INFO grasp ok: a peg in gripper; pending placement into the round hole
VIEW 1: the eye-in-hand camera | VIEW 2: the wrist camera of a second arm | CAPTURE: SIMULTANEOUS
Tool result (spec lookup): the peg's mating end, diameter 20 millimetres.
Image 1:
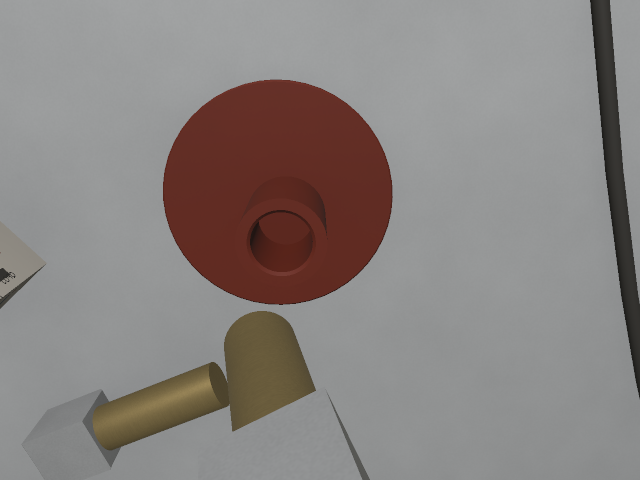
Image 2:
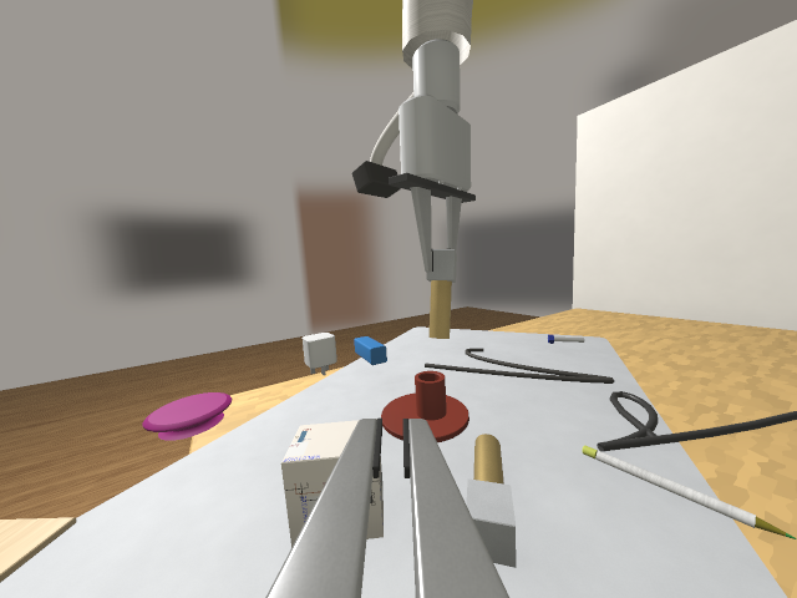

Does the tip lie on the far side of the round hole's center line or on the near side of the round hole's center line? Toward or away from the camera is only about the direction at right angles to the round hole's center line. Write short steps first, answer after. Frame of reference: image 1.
Image 1: tip at (260, 344), round hole at (281, 243)
Image 2: tip at (439, 337), round hole at (429, 376)
Let g be the gap along the axis, d the offset away from image 1's camera, and s the offset to the right in image 1
s ≈ -0.8 mm
In image 1 it looks 28.6 mm out along the axis: 0.3 g + 0.95 d + 0.01 s = 28.6
In image 2 it looks 36.3 mm out along the axis: 0.92 g - 0.27 d + 0.28 s = 36.3
Solving: g = 44.4 mm, d = 16.1 mm
Final answer: Far side
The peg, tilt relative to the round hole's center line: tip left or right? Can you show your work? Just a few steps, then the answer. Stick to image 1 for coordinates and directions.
Tip at (260, 344)
50 mm back along its center line: (285, 452)
If it were straight, that would be at (238, 459)
The difference has a component of 44.9 px right
At about 5.04 px/mm, that's 44.9 / 5.04 = 8.9 mm
Its rear end leans asin(8.9 / 50) = 10° that way, so its tip points left
Final answer: Left
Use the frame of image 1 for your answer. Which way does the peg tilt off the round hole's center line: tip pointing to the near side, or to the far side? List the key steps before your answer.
Tip at (260, 344)
50 mm back along its center line: (285, 452)
If it were straight, that would be at (238, 459)
The difference has a component of 11.6 px to the near side
At about 4.29 px/mm, that's 11.6 / 4.29 = 2.7 mm
Its rear end leans asin(2.7 / 50) = 3° that way, so its tip points to the far side
Final answer: Far side
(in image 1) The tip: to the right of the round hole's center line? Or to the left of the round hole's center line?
Left
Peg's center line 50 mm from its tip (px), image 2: (441, 286)
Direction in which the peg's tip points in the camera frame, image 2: [-0.04, 1.00, -0.02]
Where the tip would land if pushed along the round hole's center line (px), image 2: (440, 381)
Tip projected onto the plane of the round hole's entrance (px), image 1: (271, 286)
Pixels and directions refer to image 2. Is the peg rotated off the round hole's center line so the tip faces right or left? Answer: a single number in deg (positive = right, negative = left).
-5
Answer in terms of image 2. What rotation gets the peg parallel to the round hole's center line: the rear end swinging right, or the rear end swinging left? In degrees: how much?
Left, 5°
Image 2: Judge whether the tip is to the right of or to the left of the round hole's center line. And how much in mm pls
Right, 11.1 mm
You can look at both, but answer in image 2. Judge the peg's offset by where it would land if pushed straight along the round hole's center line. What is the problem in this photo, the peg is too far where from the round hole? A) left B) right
B
